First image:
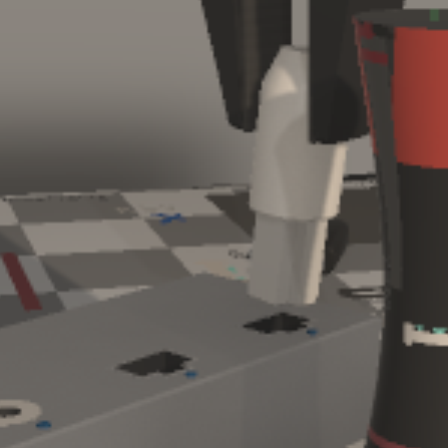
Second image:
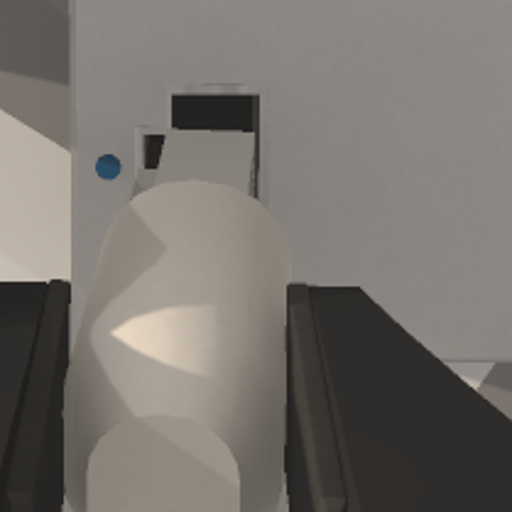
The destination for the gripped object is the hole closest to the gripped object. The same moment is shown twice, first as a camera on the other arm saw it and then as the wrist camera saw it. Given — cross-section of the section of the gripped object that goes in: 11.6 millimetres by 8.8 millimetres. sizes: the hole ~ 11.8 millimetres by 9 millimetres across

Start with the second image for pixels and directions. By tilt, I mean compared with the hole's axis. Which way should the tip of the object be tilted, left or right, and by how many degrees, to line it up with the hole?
Left, 4.5 degrees

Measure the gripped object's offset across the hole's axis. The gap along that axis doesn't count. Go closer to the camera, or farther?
Closer.

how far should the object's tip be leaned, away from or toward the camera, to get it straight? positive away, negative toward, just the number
+4.5°

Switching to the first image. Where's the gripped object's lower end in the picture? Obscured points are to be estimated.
[282, 297]

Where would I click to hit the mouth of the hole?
[275, 323]

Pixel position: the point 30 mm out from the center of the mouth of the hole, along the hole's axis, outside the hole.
[277, 149]

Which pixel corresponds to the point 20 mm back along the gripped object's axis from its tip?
[296, 182]

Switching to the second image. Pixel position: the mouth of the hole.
[215, 166]

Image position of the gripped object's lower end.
[210, 200]

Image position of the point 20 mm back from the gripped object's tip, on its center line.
[191, 322]

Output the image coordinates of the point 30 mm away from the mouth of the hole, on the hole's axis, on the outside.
[222, 314]

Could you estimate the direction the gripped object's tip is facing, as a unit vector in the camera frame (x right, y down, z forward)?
[0.09, -0.26, 0.96]

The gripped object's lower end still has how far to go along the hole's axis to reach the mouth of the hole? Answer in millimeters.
5 mm

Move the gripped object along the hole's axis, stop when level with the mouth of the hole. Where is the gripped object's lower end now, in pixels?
[209, 181]

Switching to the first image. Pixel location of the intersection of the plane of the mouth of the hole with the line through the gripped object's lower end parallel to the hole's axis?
[282, 322]
